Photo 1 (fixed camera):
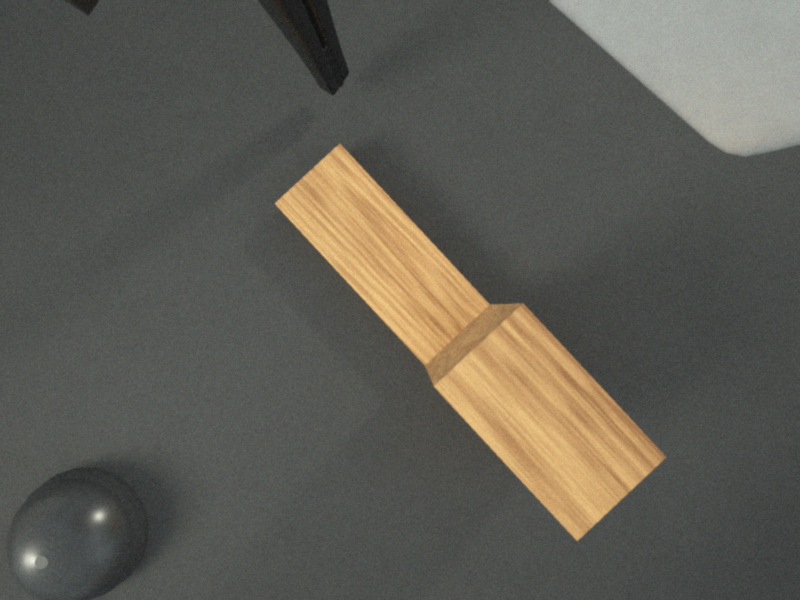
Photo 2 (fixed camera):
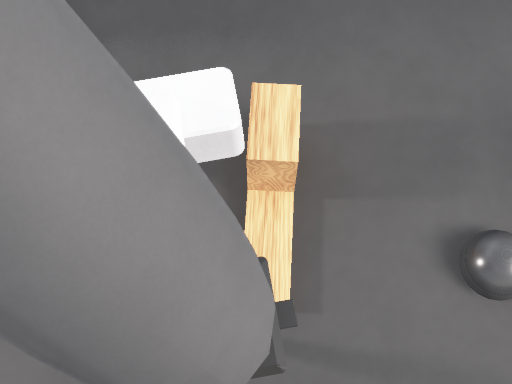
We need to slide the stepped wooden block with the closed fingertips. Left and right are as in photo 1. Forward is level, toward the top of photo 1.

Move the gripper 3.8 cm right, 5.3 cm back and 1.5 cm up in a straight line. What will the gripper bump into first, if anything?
Nothing
